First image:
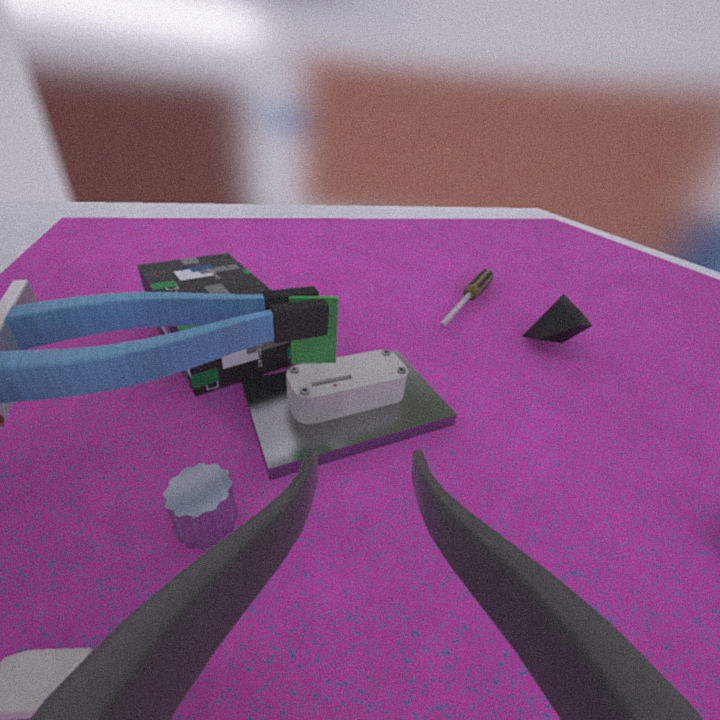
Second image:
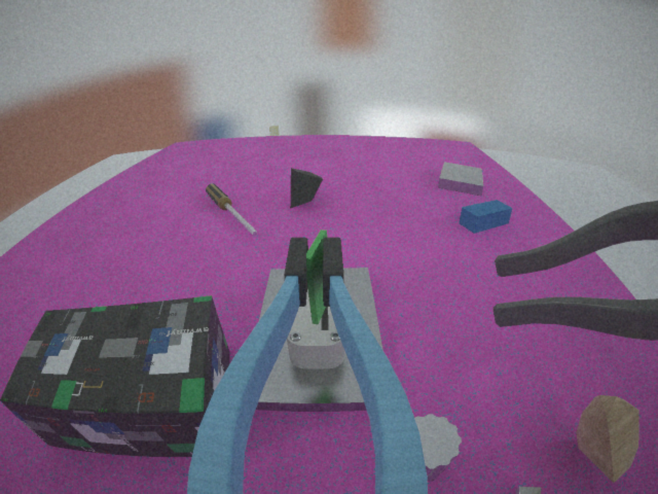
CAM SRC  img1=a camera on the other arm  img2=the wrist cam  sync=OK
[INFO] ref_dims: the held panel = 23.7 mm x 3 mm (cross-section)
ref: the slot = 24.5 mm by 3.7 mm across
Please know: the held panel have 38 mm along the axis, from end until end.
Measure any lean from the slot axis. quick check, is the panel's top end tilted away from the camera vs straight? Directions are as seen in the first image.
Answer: yes

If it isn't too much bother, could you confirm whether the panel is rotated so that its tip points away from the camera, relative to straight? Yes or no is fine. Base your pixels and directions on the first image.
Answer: No

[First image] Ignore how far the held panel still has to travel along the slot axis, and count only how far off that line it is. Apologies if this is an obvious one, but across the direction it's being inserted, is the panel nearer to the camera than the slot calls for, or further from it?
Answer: nearer

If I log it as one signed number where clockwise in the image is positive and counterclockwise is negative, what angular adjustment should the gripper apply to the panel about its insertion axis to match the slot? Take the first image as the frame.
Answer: -16°

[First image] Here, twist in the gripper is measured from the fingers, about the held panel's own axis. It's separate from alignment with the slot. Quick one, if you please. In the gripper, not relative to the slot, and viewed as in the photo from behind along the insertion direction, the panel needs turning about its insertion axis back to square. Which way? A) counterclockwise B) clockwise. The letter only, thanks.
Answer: A

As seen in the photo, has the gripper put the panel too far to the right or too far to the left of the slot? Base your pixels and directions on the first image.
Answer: It has put it too far to the left.
